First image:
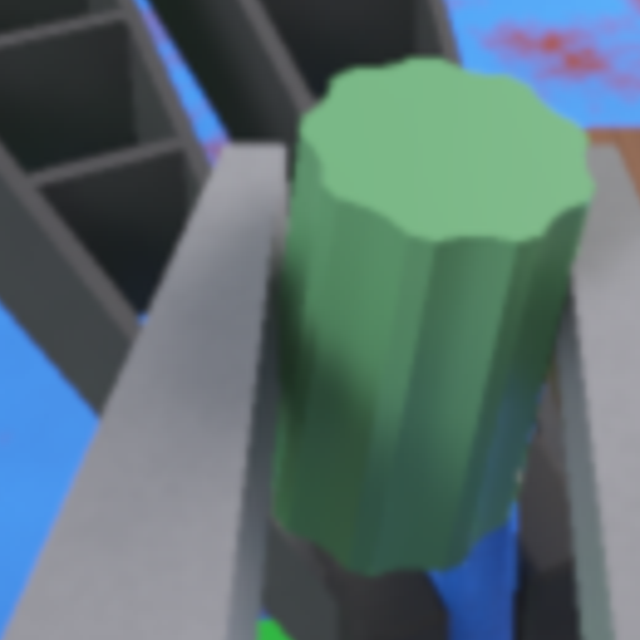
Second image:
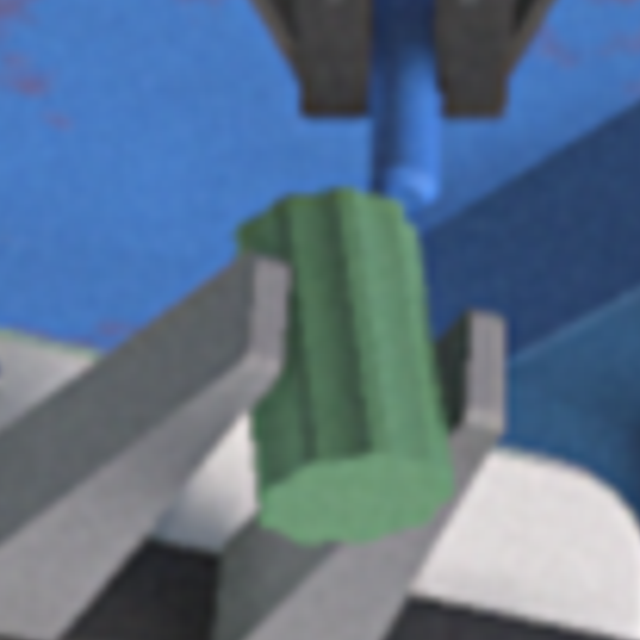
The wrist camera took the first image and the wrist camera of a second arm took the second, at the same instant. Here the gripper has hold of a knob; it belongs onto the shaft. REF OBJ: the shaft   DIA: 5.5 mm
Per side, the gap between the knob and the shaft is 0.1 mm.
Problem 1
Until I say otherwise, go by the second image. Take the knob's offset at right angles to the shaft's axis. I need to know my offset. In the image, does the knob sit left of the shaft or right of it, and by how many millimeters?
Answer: Left of it, 6.3 mm
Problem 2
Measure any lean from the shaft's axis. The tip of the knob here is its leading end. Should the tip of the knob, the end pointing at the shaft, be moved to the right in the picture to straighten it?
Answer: Yes
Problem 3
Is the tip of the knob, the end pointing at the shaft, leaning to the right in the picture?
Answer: No
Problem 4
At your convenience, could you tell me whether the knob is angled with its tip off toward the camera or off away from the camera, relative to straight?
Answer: Toward
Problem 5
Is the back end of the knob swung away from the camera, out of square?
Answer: Yes
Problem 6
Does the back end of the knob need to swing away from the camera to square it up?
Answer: No
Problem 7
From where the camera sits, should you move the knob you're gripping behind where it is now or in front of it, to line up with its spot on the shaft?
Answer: In front
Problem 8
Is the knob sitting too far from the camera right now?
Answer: Yes
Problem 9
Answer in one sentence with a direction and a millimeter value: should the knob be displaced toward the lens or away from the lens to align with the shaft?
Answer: It should be displaced 2.1 mm toward the lens.
